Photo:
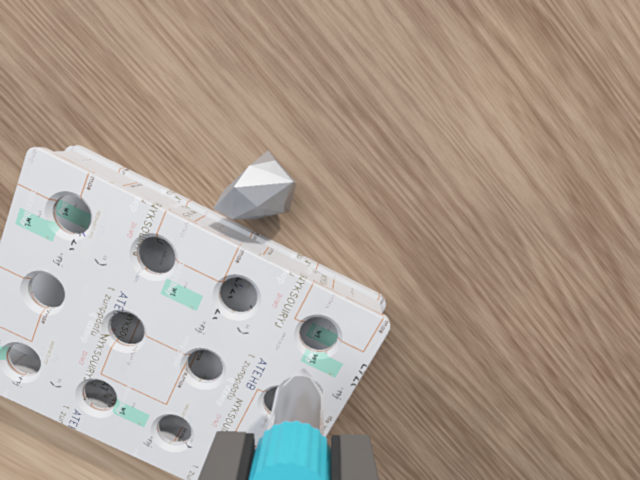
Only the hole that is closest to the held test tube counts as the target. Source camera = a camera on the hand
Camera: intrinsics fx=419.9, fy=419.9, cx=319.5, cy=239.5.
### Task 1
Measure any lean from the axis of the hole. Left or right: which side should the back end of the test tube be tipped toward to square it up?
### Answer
Left
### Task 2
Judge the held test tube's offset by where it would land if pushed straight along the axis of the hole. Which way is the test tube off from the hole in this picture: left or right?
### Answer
left
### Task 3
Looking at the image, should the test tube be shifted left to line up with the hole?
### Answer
No
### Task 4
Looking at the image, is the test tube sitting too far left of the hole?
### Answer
Yes
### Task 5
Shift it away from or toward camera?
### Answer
Toward
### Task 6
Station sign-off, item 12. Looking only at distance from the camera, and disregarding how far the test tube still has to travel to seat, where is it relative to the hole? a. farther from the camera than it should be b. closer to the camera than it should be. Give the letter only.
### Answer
a
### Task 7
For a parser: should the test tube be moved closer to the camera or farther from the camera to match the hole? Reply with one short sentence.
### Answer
It should be moved closer to the camera.
